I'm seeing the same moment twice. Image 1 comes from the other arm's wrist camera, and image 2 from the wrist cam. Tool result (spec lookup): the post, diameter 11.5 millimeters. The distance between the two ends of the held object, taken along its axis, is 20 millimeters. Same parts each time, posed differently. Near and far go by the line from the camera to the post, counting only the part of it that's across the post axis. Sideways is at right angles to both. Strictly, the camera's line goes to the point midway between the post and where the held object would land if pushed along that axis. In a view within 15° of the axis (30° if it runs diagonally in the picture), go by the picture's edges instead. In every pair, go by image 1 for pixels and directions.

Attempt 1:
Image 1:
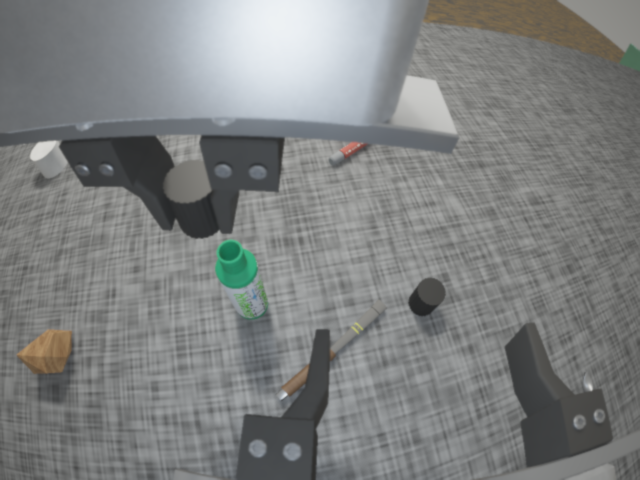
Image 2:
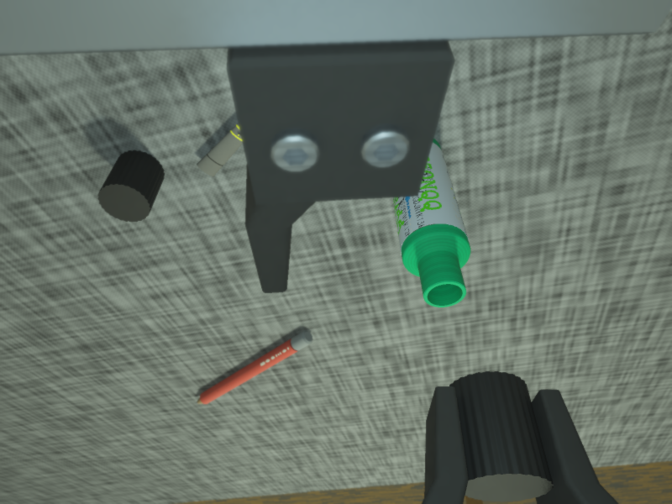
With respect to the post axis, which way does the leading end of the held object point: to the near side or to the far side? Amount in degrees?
Far side, 2°
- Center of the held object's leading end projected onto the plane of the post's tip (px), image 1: [220, 257]
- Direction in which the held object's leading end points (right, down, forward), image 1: [-0.09, 0.51, 0.85]
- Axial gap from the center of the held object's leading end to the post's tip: 29 mm

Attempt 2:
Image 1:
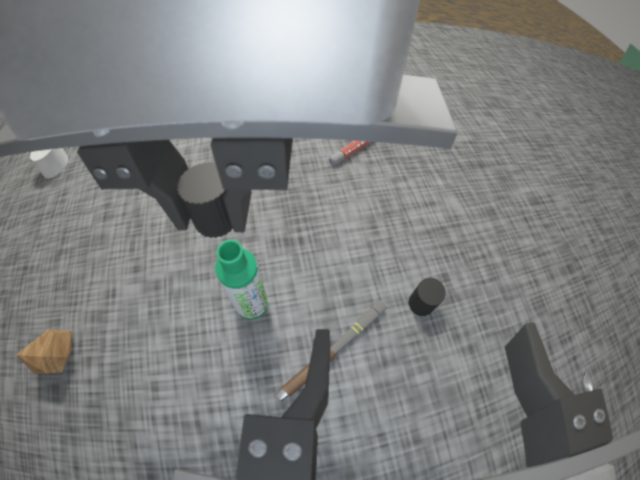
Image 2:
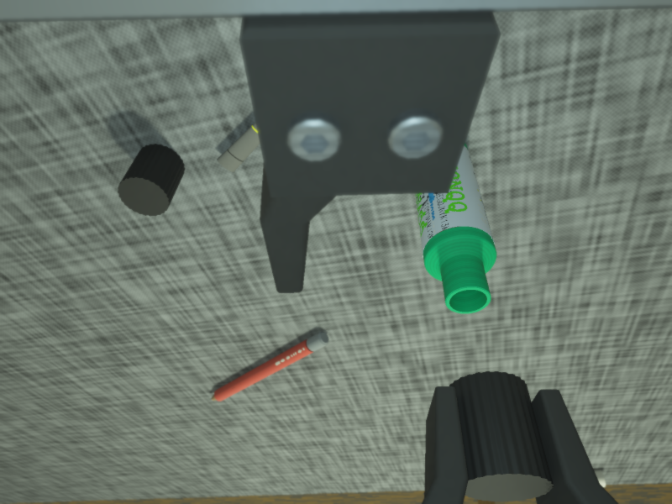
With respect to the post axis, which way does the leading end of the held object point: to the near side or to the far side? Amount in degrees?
0°
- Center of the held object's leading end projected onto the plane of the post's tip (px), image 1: [229, 251]
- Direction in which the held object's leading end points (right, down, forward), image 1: [-0.04, 0.52, 0.85]
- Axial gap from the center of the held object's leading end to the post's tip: 25 mm

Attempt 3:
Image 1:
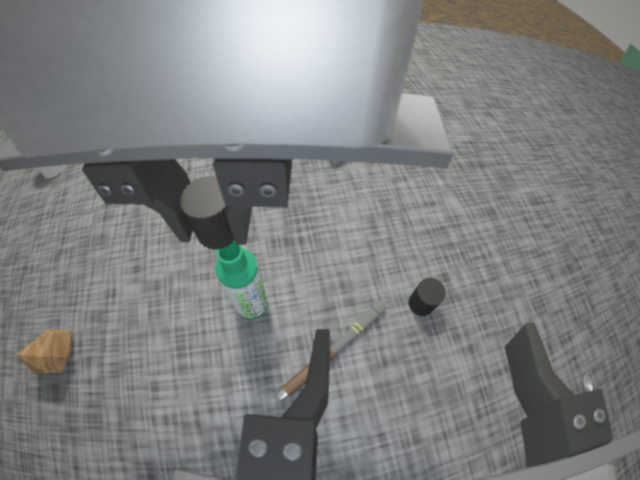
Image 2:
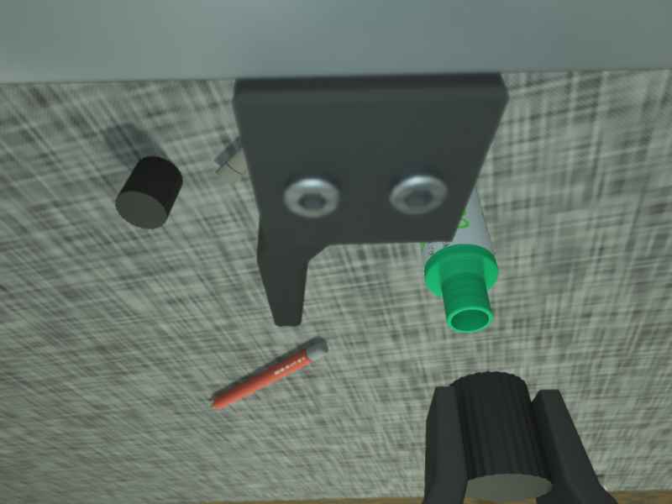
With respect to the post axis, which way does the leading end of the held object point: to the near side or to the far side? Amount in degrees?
0°
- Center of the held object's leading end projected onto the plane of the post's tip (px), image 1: [228, 255]
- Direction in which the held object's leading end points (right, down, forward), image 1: [-0.04, 0.52, 0.85]
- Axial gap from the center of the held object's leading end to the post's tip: 20 mm

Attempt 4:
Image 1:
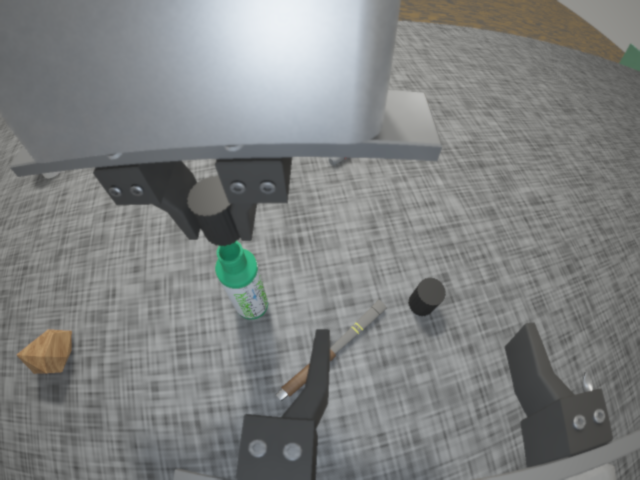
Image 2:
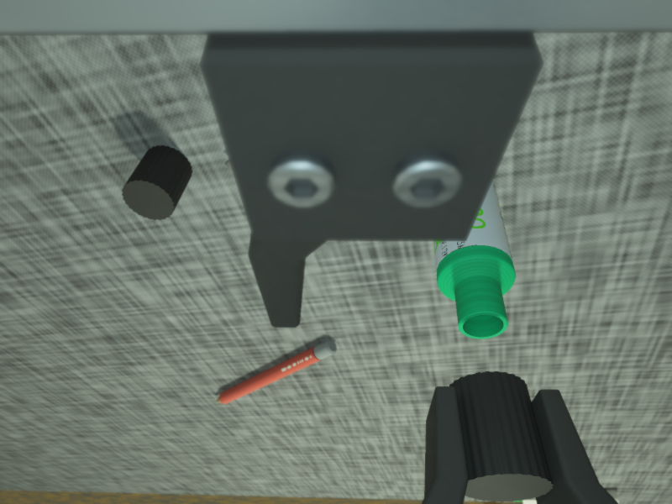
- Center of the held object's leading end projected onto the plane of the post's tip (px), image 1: [232, 247]
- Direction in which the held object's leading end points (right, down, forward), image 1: [0.01, 0.52, 0.86]
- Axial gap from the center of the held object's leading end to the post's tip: 16 mm

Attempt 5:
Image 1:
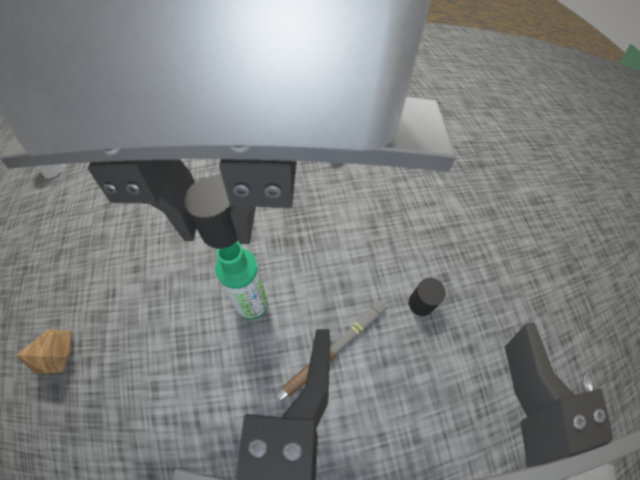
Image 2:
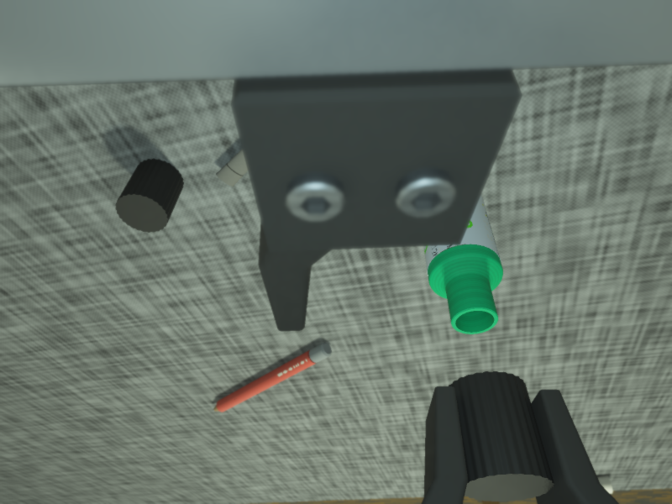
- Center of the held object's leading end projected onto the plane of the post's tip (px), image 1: [231, 253]
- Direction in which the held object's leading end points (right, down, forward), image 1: [-0.02, 0.52, 0.85]
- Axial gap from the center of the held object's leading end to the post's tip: 19 mm

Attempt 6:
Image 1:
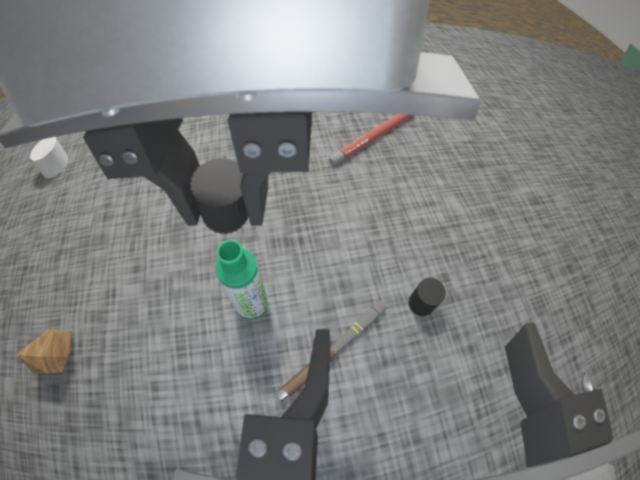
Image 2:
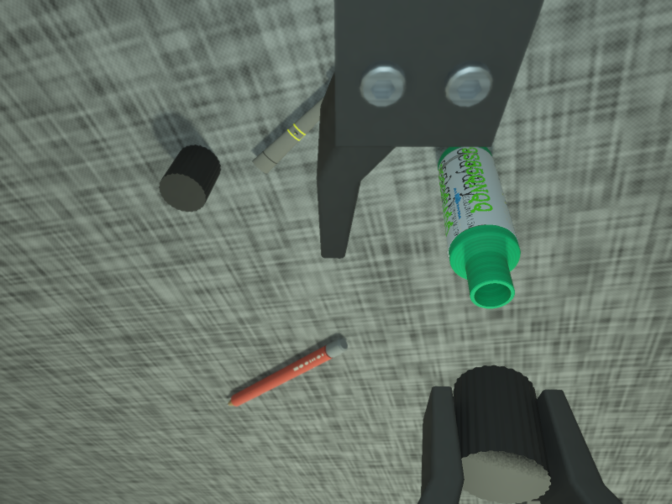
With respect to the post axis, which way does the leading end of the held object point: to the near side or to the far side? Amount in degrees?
Far side, 11°
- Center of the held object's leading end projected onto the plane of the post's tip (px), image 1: [239, 251]
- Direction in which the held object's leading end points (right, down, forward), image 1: [-0.16, 0.38, 0.91]
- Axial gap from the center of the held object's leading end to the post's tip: 29 mm
